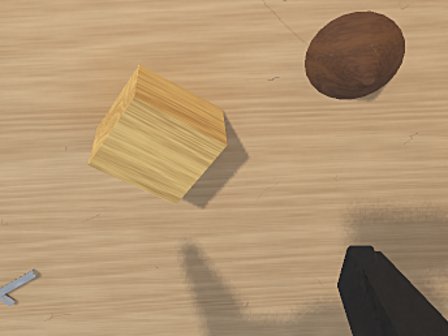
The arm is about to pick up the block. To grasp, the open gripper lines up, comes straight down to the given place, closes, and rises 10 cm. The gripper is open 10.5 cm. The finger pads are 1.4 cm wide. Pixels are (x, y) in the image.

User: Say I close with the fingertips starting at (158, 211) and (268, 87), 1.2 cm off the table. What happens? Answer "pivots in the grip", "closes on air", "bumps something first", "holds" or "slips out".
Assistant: holds
